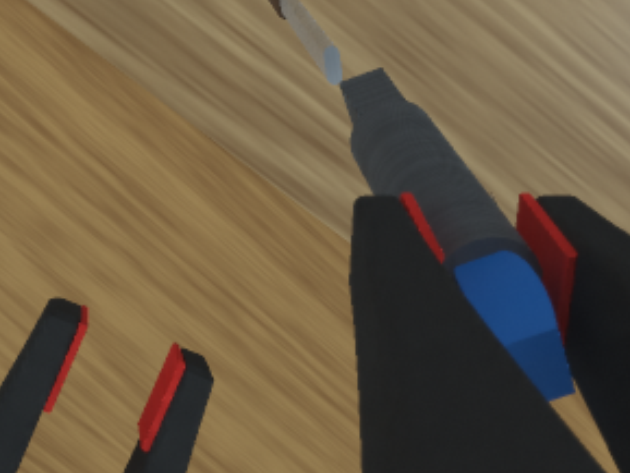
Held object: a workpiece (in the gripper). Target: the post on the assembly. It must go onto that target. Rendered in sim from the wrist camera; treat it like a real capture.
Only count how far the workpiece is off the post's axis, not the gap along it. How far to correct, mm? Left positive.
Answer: 3.3 mm
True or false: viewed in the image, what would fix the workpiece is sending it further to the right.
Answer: False
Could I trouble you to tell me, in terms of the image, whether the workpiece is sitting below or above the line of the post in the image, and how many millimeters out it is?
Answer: Below, 2.7 mm
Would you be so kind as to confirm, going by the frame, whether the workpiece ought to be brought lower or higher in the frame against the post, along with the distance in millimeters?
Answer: Higher, 2.7 mm
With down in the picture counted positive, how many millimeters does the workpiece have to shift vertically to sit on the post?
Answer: -2.7 mm
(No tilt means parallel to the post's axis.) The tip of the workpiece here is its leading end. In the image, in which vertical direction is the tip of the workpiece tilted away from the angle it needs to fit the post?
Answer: Up
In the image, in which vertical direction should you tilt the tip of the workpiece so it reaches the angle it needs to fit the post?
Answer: Down
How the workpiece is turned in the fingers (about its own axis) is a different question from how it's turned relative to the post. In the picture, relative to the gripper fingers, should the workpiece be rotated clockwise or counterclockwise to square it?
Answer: It should be rotated clockwise.
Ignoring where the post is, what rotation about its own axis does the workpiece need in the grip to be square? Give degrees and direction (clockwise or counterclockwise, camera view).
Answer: 20.1° clockwise
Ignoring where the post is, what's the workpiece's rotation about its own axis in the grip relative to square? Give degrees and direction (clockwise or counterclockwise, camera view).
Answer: 20.1° counterclockwise
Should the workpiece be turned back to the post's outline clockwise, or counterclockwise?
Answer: clockwise
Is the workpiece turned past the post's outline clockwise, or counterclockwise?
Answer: counterclockwise
